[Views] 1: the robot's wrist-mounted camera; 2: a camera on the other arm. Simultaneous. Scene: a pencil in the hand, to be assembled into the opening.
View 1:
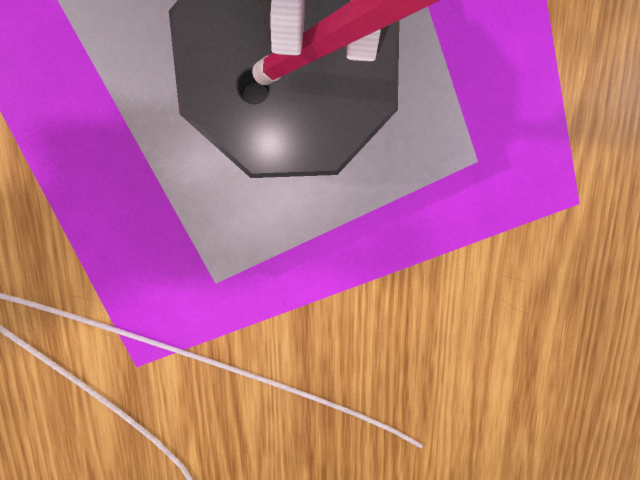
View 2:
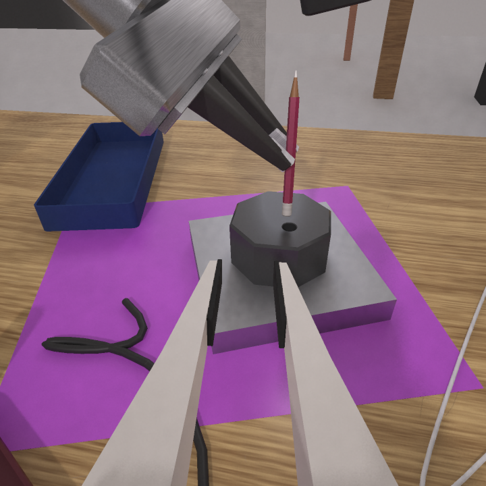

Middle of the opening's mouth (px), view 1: (253, 86)
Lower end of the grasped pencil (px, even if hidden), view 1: (262, 73)
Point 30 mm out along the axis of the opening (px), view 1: (249, 72)
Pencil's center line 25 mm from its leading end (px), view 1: (289, 58)
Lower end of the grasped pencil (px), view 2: (286, 215)
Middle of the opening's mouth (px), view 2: (289, 226)
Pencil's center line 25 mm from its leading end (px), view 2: (288, 185)
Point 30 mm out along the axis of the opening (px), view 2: (291, 195)
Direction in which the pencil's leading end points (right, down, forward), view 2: [-0.03, 0.94, 0.33]
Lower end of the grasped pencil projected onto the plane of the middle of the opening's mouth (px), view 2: (286, 223)
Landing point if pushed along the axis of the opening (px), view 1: (263, 77)

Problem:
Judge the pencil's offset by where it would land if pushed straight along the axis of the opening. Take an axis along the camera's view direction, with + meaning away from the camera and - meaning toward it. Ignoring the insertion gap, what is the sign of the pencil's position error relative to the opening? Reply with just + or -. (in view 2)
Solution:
+

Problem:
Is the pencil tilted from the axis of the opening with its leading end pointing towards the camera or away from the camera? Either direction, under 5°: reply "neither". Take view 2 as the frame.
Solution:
Towards

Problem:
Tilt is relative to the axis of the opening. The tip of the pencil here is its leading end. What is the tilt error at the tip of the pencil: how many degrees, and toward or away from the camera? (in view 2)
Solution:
19° toward the camera

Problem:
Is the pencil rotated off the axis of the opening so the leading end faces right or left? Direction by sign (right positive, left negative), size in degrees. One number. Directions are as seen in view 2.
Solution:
0
